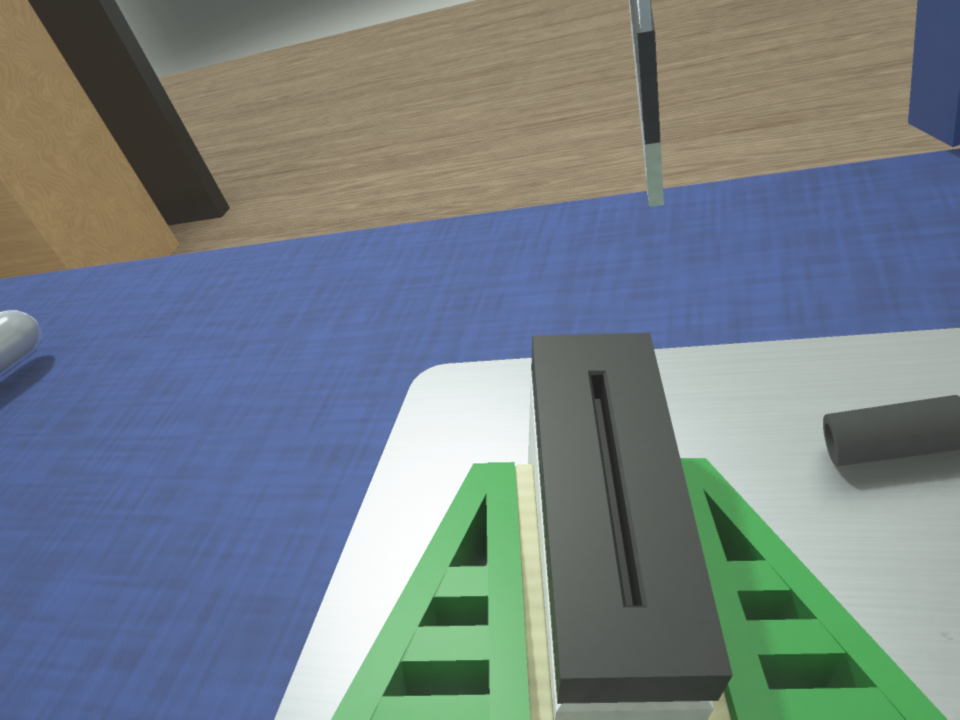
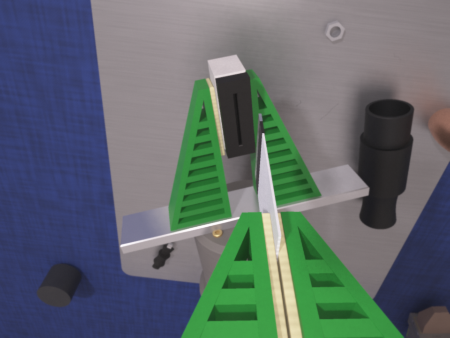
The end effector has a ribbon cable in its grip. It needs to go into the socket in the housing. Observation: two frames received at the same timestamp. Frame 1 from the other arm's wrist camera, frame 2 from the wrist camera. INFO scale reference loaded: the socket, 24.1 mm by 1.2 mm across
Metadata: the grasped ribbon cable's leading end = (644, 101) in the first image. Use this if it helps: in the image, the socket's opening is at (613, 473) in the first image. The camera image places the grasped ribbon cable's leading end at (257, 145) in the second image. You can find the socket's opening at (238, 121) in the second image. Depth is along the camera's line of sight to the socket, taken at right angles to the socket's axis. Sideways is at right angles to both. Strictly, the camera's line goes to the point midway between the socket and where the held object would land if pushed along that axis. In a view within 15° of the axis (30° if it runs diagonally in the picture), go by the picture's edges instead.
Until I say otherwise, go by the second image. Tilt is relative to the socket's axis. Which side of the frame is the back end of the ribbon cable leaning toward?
Left
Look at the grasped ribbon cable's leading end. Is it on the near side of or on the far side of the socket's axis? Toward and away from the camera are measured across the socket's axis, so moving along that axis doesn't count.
near side
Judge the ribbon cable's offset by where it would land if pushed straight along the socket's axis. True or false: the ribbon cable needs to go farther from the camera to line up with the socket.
True
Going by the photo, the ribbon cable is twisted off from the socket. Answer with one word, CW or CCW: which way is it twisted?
CW
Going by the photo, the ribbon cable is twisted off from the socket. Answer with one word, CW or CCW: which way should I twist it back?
CCW
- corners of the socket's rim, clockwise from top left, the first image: (591, 372), (603, 372), (642, 603), (626, 603)
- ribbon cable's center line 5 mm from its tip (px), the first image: (639, 27)
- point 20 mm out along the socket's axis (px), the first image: (644, 302)
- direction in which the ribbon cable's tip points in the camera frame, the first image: [0.22, 0.67, 0.71]
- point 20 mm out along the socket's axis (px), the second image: (251, 150)
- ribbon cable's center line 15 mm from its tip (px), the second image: (262, 177)
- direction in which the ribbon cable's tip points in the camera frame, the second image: [-0.01, -0.65, 0.76]
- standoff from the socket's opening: 29.9 mm
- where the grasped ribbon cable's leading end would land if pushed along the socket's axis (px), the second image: (236, 100)
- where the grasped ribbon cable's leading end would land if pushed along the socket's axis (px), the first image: (602, 394)
